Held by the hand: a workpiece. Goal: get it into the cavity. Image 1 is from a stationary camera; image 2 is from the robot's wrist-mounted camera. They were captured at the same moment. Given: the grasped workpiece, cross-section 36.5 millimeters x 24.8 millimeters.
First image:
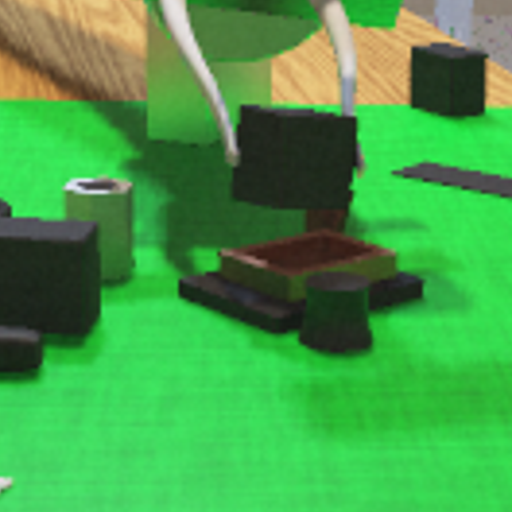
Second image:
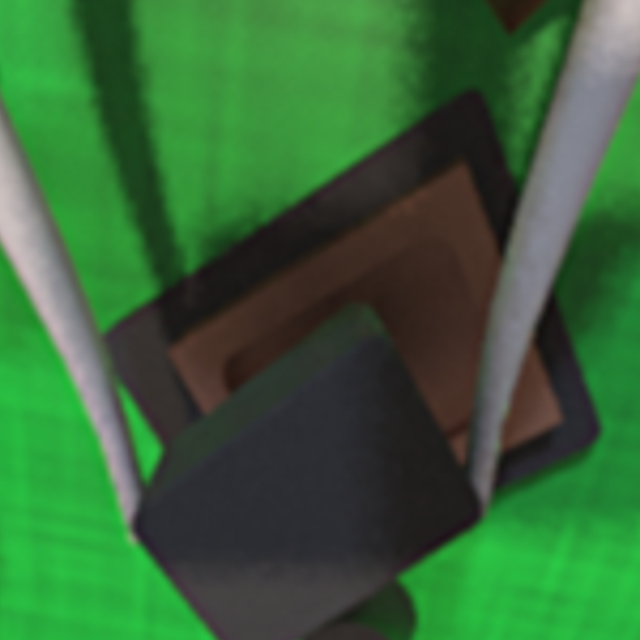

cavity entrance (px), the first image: [308, 252]
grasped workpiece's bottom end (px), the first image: [289, 204]
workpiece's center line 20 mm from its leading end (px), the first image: [296, 146]
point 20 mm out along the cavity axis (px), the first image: [309, 196]
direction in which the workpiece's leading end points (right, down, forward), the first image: [-0.13, 0.97, 0.18]
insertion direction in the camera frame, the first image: [-0.04, 0.94, 0.34]
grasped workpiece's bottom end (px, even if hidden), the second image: [302, 453]
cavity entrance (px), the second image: [364, 386]
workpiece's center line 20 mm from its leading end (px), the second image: [305, 491]
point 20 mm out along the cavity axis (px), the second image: [355, 431]
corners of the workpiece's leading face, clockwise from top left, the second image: [159, 456], [361, 301], [446, 450], [253, 582]
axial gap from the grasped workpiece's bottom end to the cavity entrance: 18.4 mm
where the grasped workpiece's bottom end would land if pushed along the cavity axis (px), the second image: [315, 410]
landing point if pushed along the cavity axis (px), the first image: [289, 256]
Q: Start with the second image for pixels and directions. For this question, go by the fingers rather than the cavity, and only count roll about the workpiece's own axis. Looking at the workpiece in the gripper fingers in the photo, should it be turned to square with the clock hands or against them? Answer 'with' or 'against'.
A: with
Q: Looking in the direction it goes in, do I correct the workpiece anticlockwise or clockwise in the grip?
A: clockwise
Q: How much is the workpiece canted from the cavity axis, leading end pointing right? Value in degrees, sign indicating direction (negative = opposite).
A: -5
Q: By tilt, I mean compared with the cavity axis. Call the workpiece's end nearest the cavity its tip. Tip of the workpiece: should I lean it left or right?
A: Right.
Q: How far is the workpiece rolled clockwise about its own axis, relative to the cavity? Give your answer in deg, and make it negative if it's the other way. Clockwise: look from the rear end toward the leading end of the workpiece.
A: -5
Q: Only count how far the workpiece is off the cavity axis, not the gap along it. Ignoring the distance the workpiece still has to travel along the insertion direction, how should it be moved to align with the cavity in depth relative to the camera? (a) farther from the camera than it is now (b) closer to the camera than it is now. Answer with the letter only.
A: b
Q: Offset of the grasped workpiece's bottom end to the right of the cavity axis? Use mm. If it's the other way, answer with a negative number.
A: -6.5
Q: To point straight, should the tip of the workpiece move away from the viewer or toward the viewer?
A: toward
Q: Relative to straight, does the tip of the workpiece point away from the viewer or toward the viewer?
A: away
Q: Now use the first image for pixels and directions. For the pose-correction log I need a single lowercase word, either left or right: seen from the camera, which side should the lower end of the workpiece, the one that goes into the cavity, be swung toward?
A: right
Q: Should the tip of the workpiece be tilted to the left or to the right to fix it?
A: The tip should be tilted to the right.
